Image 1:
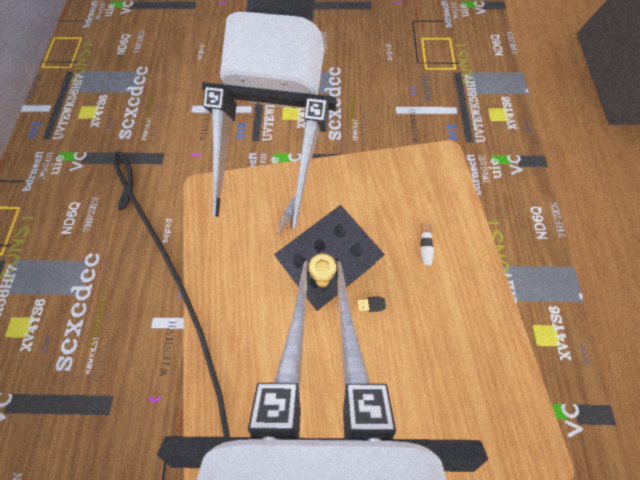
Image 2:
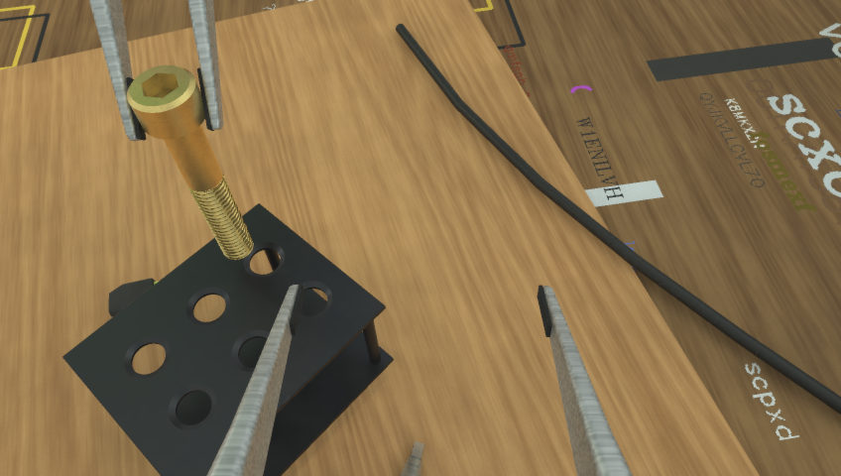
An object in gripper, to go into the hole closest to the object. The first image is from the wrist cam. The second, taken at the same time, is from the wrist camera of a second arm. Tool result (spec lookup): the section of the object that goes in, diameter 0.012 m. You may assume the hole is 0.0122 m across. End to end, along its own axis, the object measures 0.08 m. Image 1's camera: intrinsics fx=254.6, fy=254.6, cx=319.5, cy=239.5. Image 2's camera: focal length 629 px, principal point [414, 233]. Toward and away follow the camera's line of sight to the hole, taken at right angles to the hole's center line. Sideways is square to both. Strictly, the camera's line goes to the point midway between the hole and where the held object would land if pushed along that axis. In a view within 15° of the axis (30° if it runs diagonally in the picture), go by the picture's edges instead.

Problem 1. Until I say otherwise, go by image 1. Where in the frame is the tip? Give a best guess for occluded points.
[322, 281]

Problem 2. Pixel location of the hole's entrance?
[315, 281]

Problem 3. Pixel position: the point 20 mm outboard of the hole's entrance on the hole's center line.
[314, 279]

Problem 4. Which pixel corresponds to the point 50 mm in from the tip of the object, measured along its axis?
[322, 273]

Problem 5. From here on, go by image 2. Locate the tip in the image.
[238, 247]

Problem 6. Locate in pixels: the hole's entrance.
[264, 259]

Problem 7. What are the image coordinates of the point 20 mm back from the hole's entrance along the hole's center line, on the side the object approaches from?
[251, 230]

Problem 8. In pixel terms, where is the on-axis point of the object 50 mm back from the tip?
[195, 159]

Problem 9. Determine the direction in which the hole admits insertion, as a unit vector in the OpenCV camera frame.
[0.03, 0.57, 0.82]

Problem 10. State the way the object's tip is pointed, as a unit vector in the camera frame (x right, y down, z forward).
[0.03, 0.57, 0.82]

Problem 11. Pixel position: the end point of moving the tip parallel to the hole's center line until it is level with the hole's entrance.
[245, 261]

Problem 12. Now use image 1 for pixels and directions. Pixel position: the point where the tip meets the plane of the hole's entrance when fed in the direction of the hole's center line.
[322, 282]

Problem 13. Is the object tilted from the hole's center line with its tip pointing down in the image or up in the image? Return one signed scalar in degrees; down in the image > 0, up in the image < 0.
0
